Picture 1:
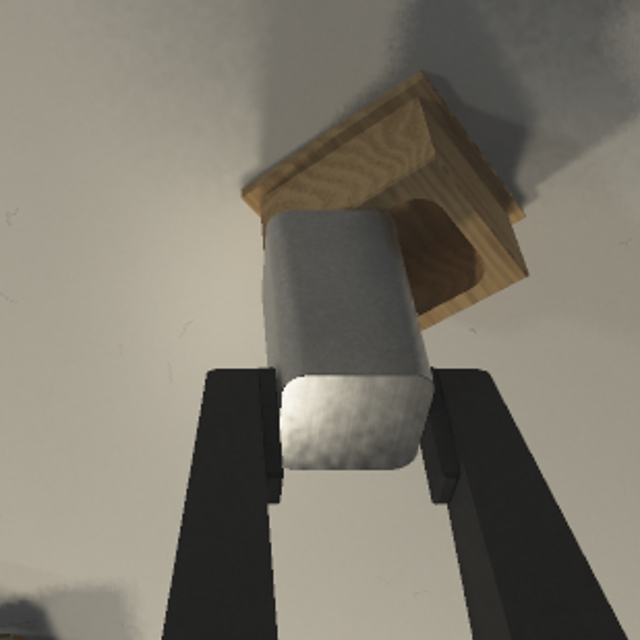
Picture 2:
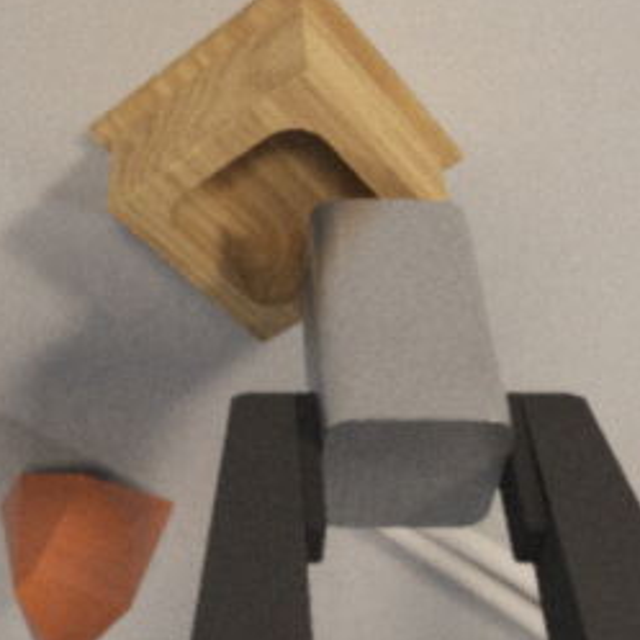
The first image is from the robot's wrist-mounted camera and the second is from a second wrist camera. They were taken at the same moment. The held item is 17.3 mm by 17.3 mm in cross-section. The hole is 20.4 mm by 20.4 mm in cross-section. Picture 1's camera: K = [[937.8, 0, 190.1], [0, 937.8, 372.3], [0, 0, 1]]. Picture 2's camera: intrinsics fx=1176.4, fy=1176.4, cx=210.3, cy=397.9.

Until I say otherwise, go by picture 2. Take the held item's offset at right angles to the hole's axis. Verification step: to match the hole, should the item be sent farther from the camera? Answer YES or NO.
NO

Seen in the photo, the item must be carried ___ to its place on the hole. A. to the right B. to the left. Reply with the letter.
B

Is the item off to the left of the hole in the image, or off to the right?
It's off to the right.

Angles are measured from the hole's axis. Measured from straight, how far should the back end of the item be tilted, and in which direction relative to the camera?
2°, toward the camera

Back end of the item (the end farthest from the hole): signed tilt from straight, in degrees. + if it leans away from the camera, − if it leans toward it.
2°
